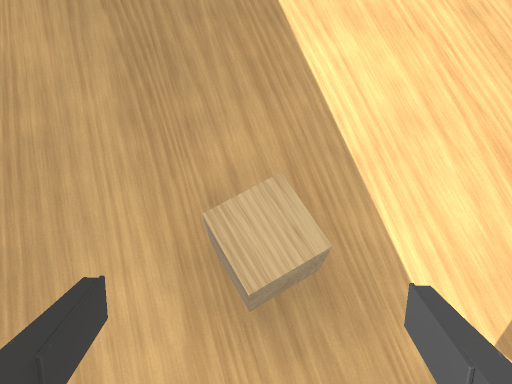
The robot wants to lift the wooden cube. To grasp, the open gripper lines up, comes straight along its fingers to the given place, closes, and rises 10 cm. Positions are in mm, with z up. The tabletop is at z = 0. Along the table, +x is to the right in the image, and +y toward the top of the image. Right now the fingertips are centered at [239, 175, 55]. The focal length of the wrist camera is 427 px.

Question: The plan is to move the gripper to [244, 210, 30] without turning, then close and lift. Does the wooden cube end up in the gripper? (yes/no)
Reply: yes

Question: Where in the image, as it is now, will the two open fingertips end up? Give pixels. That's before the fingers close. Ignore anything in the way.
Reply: [152, 221] and [386, 226]

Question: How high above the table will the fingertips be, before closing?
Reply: 30 mm
